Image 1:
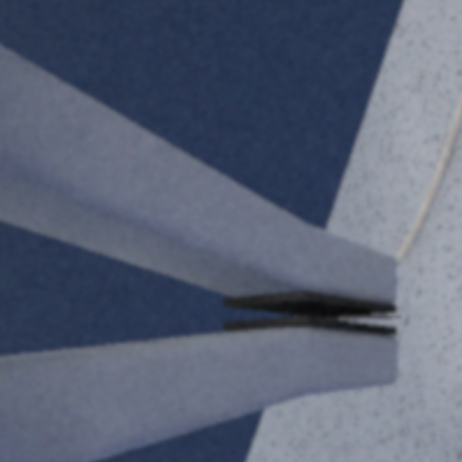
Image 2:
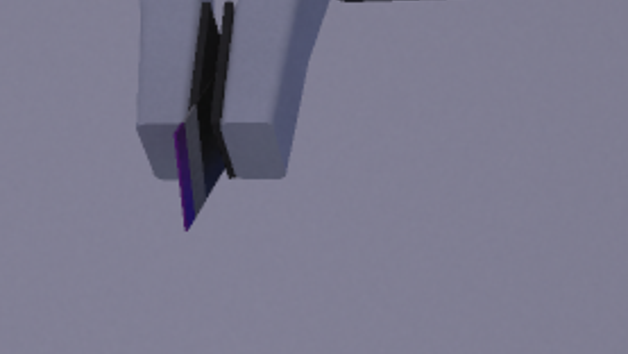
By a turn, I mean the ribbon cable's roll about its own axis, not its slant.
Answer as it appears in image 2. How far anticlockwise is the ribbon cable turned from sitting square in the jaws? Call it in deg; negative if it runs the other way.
0
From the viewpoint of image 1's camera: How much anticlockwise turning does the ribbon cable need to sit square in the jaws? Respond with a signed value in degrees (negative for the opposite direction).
0
